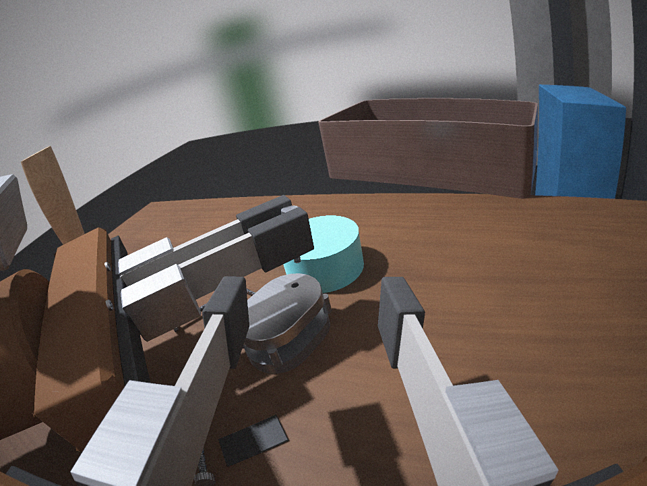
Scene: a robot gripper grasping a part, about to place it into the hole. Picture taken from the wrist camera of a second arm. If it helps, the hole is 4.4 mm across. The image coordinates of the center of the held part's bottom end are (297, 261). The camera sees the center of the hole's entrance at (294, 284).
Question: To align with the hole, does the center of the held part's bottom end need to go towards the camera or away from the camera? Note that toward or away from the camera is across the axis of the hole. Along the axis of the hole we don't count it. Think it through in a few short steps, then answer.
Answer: Tip at (297, 261), hole at (294, 284)
Gap along the axis ≈ 13.4 mm
Pushed straight in, it lands at (302, 280)
Its miss has a component of 2.3 px away from the camera
Scale that way ≈ 1.02 px/mm
Offset = 2.3 / 1.02 = 2.3 mm
Answer: towards
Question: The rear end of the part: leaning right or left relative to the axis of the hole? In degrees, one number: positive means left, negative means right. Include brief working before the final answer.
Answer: Tip at (297, 261)
30 mm back along its center line: (290, 212)
If it were straight, that would be at (284, 214)
The difference has a component of 6.3 px right
At about 1.92 px/mm, that's 6.3 / 1.92 = 3.3 mm
Its rear end leans asin(3.3 / 30) = 6° that way, so its tip points left
Answer: -6
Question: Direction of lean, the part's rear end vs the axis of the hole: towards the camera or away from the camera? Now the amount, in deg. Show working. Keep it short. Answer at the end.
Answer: If it were straight, the part would be seen about 57° from end-on
It's seen about 60° from end-on
Its rear end leans 60 - 57 = 3° away from the camera, so its tip points towards the camera
Answer: 3° away
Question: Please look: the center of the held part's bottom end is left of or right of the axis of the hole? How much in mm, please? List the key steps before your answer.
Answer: Tip at (297, 261), hole at (294, 284)
Gap along the axis ≈ 13.4 mm
Pushed straight in, it lands at (302, 280)
Its miss has a component of 9.0 px right
Scale that way ≈ 1.72 px/mm
Offset = 9.0 / 1.72 = 5.2 mm
Answer: 5.2 mm right
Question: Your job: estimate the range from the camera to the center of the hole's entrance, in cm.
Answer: 20.3 cm
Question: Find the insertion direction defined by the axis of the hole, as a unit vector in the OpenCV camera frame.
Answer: [0.19, 0.84, 0.51]
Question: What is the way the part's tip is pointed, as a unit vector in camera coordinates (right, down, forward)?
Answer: [0.09, 0.88, 0.46]
